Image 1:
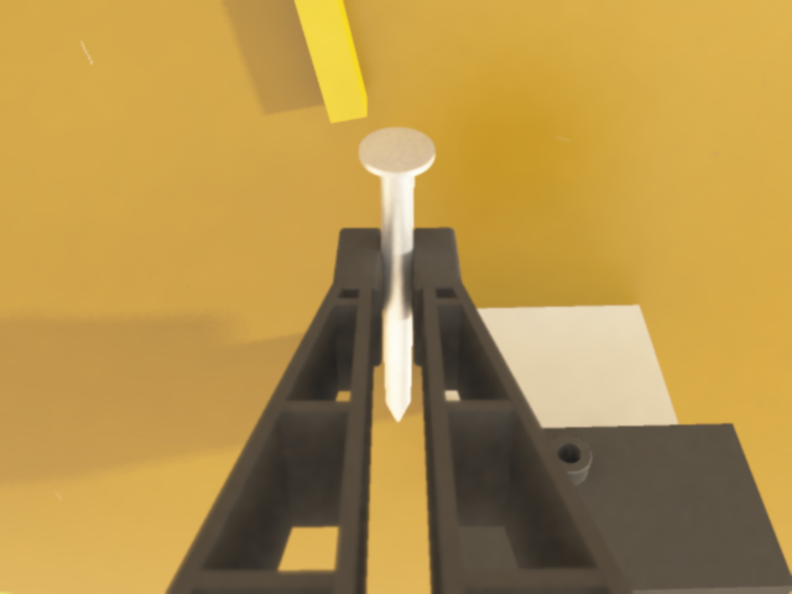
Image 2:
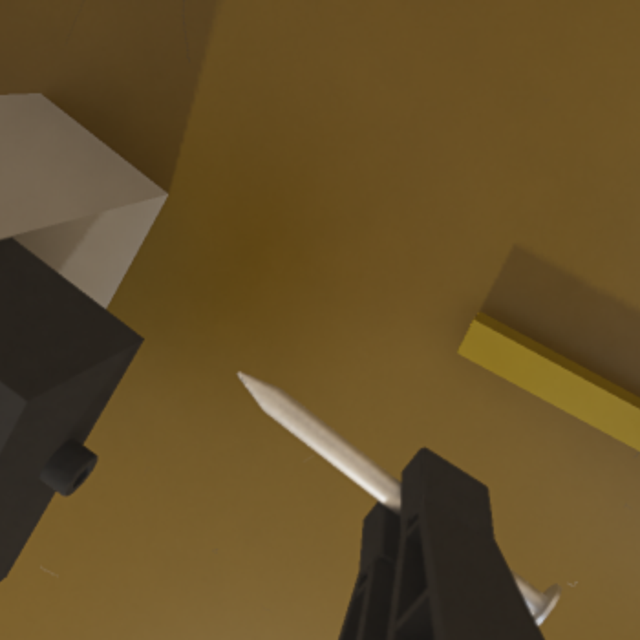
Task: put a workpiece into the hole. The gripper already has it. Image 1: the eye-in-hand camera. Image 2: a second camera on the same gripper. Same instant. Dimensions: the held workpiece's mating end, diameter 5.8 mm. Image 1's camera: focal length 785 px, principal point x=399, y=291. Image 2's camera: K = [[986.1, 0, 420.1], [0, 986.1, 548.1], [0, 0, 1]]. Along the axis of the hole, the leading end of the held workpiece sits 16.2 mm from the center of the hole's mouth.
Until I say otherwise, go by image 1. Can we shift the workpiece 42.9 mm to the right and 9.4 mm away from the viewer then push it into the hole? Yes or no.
Yes. It's already straight, so go ahead.
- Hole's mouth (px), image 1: x=569, y=453
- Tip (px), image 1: x=397, y=420
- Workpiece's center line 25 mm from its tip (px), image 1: x=397, y=355
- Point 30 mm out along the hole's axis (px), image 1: x=589, y=381
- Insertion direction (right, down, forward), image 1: [0.00, 0.70, 0.72]
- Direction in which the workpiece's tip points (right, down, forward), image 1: [0.00, 0.69, 0.73]
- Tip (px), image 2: x=238, y=373
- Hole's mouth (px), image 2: x=81, y=476
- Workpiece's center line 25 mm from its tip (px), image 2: x=336, y=449
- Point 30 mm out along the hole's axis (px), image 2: x=192, y=558
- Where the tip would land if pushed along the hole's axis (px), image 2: x=173, y=322
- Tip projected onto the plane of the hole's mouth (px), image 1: x=398, y=456
